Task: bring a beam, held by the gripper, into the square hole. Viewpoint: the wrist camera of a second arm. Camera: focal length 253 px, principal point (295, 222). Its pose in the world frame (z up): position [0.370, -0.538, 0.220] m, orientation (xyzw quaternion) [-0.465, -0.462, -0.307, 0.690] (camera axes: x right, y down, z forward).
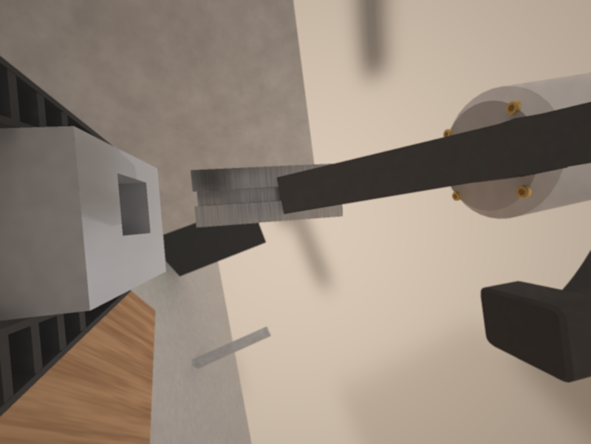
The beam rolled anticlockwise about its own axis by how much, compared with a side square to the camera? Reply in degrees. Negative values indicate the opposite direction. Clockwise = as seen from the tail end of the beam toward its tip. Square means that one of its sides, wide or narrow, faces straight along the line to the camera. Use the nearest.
0.1
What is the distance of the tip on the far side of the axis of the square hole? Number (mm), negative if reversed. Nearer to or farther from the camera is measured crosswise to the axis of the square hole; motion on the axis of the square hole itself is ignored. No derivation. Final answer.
3
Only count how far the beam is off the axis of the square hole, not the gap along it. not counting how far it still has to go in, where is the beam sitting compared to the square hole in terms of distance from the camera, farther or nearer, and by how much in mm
farther, 3 mm
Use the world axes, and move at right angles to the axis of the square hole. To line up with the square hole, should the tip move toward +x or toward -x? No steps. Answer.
+x
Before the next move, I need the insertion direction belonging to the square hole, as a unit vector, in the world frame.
[-0.27, -0.09, -0.96]
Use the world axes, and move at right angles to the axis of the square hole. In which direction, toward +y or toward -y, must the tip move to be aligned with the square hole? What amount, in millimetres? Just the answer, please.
2 mm -y
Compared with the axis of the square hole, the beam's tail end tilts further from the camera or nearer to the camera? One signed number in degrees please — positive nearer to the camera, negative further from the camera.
-0.3
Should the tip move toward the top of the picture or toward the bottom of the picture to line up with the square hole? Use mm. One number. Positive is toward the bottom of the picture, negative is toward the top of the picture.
1
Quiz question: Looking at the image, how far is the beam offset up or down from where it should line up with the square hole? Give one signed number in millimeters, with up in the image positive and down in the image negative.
+1 mm
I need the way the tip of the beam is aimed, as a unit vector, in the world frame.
[-0.27, -0.10, -0.96]
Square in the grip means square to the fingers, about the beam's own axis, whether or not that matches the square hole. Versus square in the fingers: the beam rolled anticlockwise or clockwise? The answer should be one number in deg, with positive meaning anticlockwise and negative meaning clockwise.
3.2
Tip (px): (200, 198)
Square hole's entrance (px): (135, 206)
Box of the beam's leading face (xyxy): [190, 170, 207, 227]
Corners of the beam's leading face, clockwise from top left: (190, 170), (203, 174), (207, 221), (196, 227)
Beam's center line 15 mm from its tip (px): (239, 196)
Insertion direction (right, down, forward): [-0.99, 0.08, -0.13]
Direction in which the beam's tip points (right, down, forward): [-0.99, 0.08, -0.13]
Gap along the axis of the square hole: 22 mm
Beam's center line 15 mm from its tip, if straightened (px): (239, 196)
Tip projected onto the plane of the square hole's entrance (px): (139, 202)
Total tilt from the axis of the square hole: 0.5 degrees
